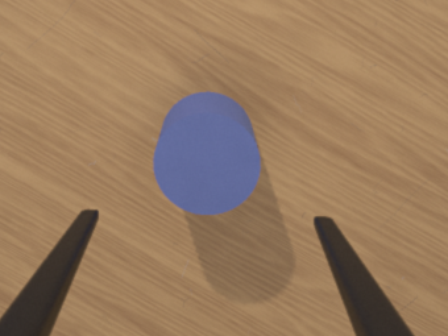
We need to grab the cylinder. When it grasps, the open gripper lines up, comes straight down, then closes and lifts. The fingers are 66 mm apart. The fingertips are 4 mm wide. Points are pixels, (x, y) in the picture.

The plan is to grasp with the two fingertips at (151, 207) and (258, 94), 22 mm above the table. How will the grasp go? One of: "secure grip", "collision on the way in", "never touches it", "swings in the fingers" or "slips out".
secure grip
